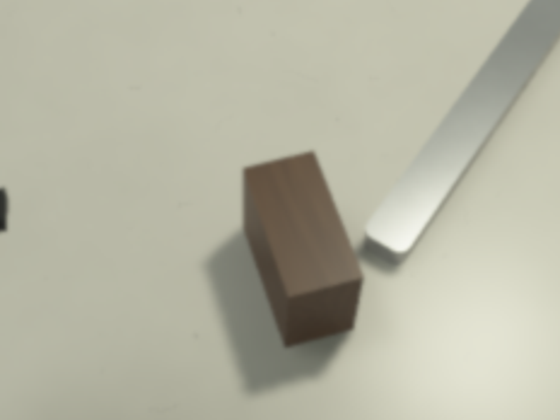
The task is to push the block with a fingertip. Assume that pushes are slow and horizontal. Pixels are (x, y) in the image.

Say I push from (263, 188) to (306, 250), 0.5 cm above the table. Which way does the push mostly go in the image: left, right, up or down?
down

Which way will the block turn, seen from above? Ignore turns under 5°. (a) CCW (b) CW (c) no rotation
b
